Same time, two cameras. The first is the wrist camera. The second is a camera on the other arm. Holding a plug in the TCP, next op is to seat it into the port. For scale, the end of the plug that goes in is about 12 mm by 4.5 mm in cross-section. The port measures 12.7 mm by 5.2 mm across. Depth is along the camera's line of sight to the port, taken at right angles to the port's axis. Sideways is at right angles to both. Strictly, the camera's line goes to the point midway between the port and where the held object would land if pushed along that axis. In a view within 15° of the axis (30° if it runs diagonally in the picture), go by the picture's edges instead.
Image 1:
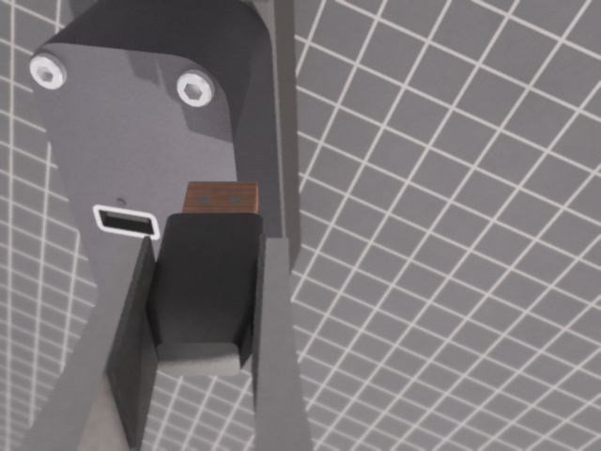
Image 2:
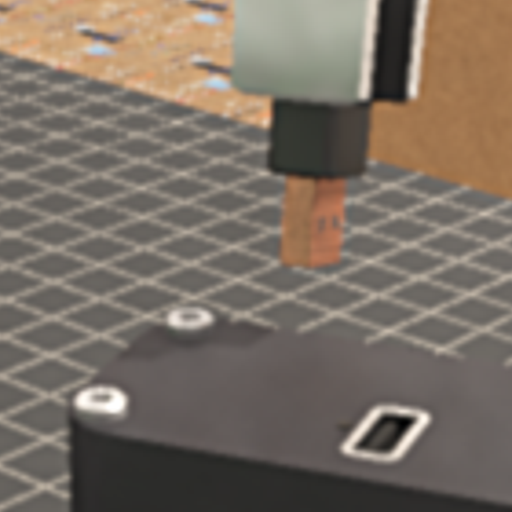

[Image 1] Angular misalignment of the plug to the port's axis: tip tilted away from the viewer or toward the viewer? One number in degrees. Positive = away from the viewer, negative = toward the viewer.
10
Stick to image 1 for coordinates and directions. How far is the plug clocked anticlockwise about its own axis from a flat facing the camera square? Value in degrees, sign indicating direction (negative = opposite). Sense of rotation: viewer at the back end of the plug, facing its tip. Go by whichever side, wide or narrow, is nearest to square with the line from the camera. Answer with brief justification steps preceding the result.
Across its tip, its midline runs from x=189, y=191 to x=257, y=190
Square to the camera, that would run from x=189, y=185 to x=257, y=196
So it's rolled about 11° anticlockwise
Answer: 11
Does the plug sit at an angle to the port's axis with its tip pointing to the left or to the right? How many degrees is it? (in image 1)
12 deg left
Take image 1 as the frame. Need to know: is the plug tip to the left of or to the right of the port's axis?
Right
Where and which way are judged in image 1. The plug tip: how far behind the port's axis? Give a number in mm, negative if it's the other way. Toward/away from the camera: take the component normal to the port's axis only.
-32.6
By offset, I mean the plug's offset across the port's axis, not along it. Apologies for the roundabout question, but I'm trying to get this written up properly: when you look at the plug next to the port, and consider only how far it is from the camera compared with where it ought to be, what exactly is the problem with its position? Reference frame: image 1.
It's too close to the camera
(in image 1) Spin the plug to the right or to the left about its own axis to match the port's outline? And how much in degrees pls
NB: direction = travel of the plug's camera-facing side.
1 deg left
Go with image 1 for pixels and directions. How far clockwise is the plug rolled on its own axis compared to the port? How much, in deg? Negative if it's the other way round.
1
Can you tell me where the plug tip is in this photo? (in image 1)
x=223, y=190
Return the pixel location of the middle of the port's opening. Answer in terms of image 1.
x=126, y=222
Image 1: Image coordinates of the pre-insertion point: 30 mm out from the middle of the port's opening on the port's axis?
x=51, y=326
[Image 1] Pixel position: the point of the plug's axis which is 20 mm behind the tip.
x=212, y=268
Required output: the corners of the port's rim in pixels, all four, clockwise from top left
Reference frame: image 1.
x=97, y=208, x=151, y=217, x=155, y=235, x=102, y=226
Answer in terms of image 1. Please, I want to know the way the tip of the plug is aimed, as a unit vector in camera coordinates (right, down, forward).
[-0.01, -0.63, 0.78]
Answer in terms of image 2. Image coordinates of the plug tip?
x=309, y=263
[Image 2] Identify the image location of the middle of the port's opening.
x=386, y=433
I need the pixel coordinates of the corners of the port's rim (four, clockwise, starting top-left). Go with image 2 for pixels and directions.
x=382, y=410, x=422, y=416, x=389, y=457, x=349, y=450
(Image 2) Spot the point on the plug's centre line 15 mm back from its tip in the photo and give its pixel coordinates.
x=318, y=152
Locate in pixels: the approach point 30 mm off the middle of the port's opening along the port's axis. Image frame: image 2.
x=393, y=205
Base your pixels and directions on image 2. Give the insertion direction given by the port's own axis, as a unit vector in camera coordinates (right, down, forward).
[-0.02, 0.92, 0.40]
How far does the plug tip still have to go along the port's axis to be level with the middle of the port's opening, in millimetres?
9.4 mm
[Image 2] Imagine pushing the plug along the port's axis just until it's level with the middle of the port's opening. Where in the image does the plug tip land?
x=308, y=327
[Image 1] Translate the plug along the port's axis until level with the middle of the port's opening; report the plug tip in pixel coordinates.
x=241, y=160
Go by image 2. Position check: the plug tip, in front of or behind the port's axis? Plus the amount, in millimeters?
33.2 mm behind
